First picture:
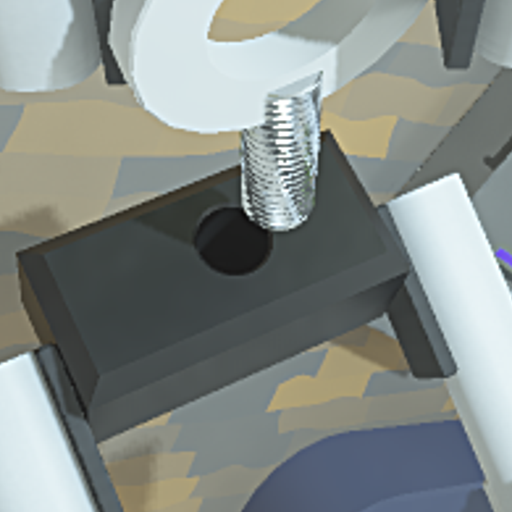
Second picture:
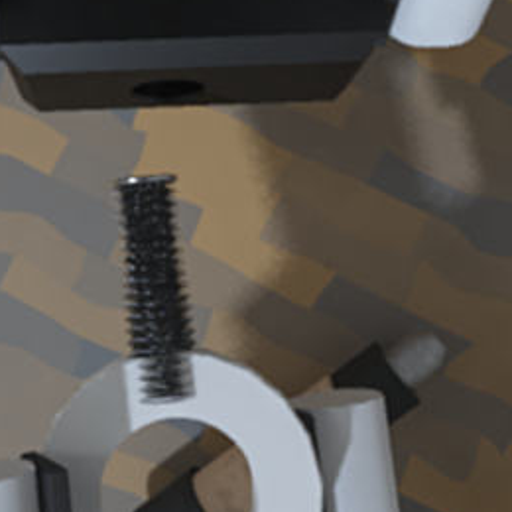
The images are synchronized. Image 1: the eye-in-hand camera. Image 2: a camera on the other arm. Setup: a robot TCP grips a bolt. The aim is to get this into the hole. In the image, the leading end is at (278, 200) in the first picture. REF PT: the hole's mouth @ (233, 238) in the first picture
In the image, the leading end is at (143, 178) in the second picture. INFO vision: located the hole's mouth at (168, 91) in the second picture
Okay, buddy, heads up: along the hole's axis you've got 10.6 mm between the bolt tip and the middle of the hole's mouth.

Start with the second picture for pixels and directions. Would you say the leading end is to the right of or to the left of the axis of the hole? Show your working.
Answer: Leading end at (143, 178), hole at (168, 91)
Gap along the axis ≈ 10.6 mm
Pushed straight in, it lands at (140, 88)
Its miss has a component of 28.3 px to the left
Scale that way ≈ 8.58 px/mm
Offset = 28.3 / 8.58 = 3.3 mm
Answer: left

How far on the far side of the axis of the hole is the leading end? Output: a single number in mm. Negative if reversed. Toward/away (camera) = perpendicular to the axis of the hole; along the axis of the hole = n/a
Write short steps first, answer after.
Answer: The second picture: leading end at (143, 178), hole at (168, 91)
The first picture: leading end at (278, 200), hole at (233, 238)
Let g be the gap along the axis, d the offset away from the second picture's camera, and s the offset to the right in the second picture
s ≈ -3.3 mm
In the second picture it looks 9.6 mm out along the axis: 0.96 g + 0.29 d = 9.6
In the first picture it looks 3.6 mm across the axis (right is positive): -0.66 d - 0.75 s = 3.6
Solving: g = 10.5 mm, d = -1.7 mm
Answer: -1.7

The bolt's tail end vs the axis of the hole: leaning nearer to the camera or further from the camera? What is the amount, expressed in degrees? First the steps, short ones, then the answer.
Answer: If it were straight, the bolt would be seen about 79° from end-on
It's seen about 87° from end-on
Its tail end leans 87 - 79 = 8° further from the camera, so its leading end points nearer to the camera
Answer: further, 8 degrees
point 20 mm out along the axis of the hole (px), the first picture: (254, 158)
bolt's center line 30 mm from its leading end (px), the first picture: (282, 22)
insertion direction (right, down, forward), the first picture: [-0.09, 0.43, 0.90]
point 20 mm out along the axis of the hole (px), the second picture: (176, 262)
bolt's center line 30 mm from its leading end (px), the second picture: (173, 451)
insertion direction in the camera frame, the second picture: [-0.04, -0.97, 0.26]
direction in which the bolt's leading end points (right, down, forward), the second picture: [-0.11, -0.99, 0.12]
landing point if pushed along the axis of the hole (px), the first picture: (265, 240)

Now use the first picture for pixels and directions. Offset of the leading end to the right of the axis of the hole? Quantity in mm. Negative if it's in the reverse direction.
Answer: 3.6

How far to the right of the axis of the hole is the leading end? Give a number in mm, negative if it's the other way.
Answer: 3.6
